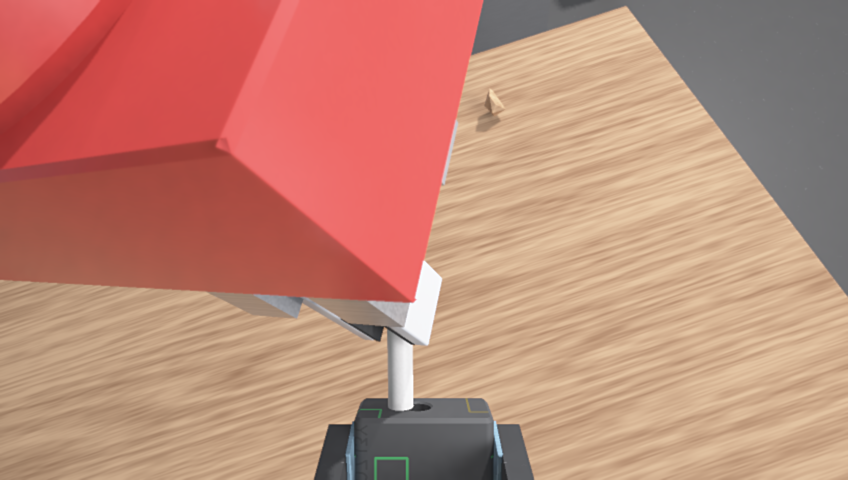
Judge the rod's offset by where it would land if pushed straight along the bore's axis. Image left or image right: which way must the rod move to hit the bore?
Image right
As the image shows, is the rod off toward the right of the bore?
No
